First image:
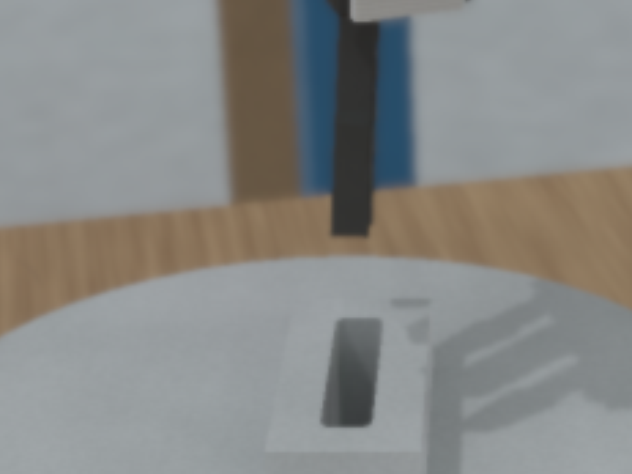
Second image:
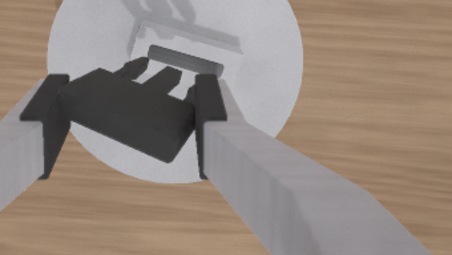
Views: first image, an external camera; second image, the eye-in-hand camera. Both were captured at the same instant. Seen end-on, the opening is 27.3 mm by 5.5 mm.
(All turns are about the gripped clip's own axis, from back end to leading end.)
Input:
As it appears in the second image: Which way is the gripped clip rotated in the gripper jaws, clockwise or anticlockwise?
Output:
clockwise
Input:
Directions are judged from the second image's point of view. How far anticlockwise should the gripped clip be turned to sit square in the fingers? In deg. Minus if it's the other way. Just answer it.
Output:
16
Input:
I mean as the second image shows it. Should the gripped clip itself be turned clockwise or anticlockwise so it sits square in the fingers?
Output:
anticlockwise
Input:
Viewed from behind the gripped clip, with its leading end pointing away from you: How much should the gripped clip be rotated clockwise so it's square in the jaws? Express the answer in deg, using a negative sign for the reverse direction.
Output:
-16
